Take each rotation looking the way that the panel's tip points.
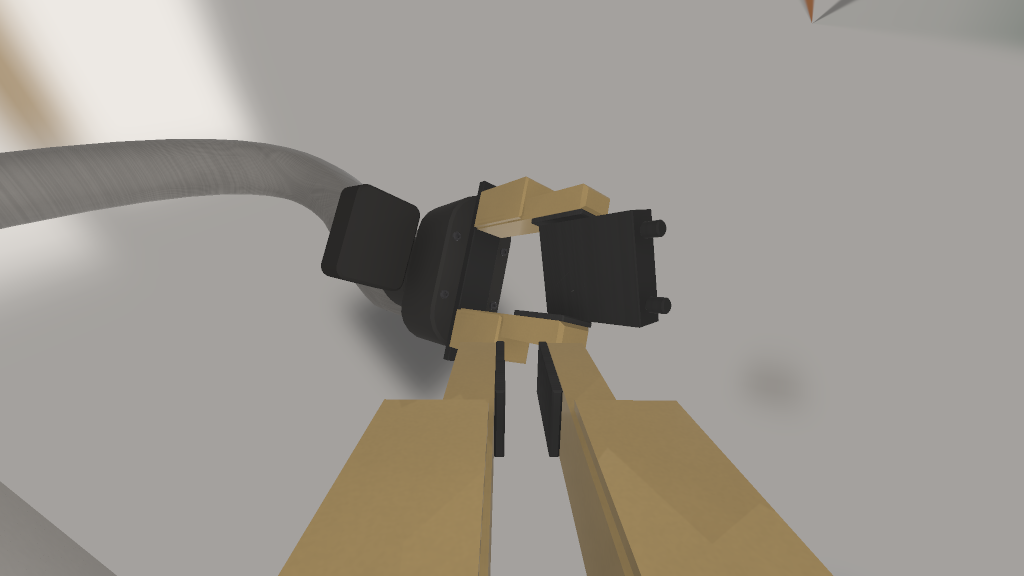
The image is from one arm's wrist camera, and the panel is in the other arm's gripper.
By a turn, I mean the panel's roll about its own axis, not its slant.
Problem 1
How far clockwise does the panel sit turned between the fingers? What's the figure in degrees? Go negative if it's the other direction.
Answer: +21
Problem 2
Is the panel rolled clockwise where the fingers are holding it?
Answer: yes
